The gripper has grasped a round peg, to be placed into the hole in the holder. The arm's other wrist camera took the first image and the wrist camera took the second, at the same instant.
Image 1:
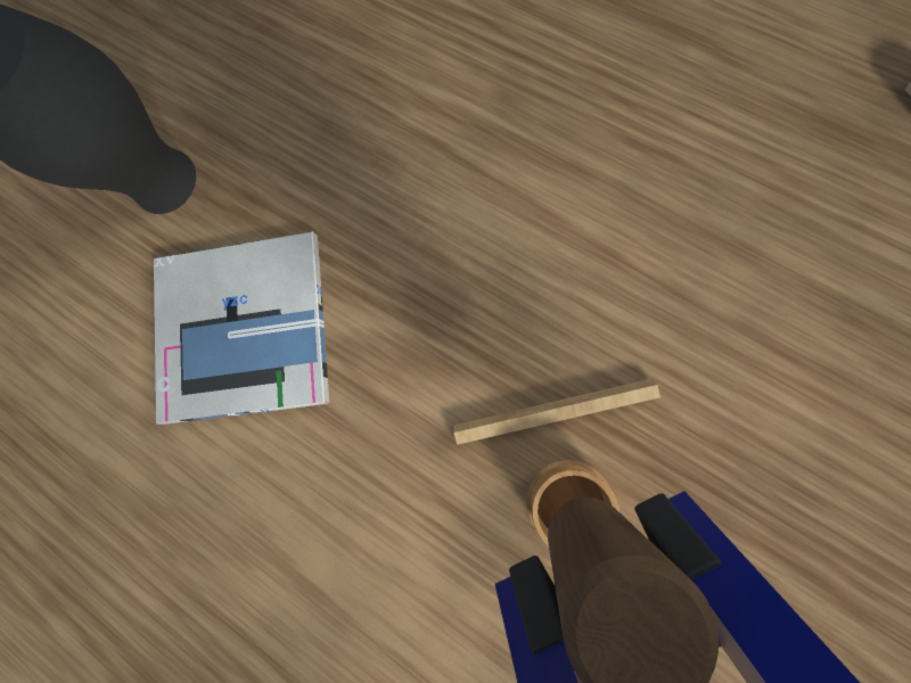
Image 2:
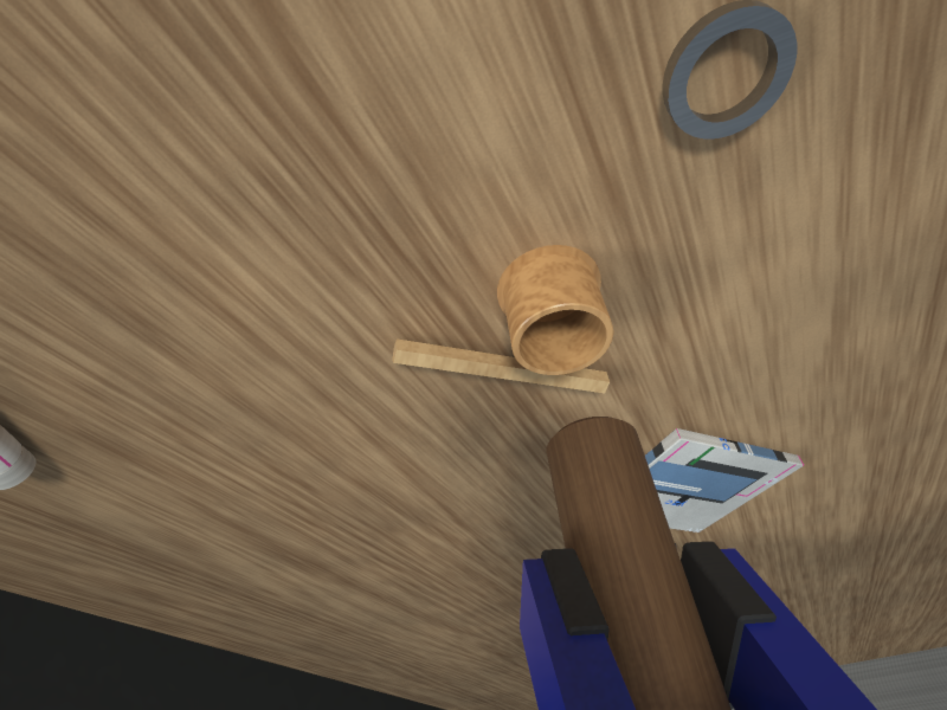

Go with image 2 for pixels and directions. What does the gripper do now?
It's lined up and straight, so slide it straight in.
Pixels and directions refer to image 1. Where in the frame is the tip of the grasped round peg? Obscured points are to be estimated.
[588, 537]
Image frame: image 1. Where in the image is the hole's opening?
[575, 513]
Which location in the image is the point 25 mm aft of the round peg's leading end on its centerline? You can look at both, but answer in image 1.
[598, 557]
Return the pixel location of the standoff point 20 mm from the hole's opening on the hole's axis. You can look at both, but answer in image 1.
[580, 523]
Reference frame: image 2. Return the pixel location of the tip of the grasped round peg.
[590, 439]
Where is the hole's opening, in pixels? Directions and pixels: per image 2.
[562, 342]
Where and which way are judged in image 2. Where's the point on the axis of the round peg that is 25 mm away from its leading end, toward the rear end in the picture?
[612, 524]
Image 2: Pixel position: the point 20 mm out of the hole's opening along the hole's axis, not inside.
[575, 390]
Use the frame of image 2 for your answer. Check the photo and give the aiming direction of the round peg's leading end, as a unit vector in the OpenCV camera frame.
[-0.08, -0.74, 0.67]
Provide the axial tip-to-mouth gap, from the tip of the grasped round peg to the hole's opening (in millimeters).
38 mm
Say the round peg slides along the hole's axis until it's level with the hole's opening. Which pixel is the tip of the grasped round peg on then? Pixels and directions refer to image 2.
[563, 339]
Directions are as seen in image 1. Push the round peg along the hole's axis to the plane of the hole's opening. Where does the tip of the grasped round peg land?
[576, 516]
